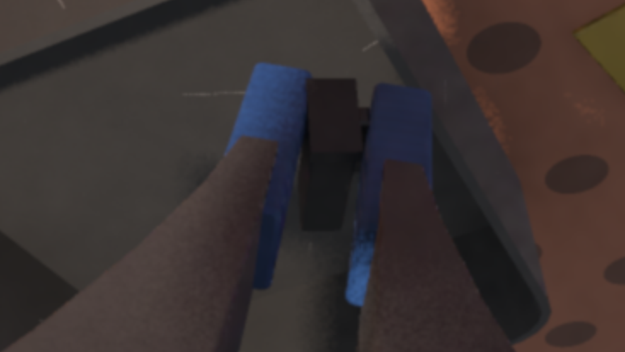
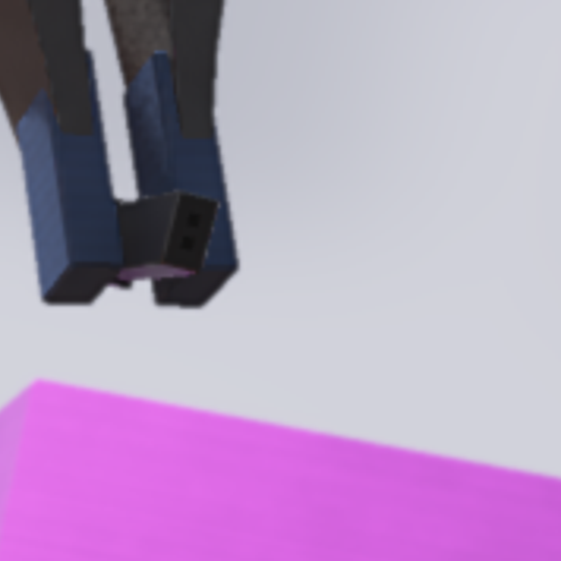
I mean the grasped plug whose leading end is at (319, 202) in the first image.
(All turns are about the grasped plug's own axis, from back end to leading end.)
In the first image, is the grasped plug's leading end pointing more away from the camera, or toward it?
Away

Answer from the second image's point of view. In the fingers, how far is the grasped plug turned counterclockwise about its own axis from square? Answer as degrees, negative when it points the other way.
-12
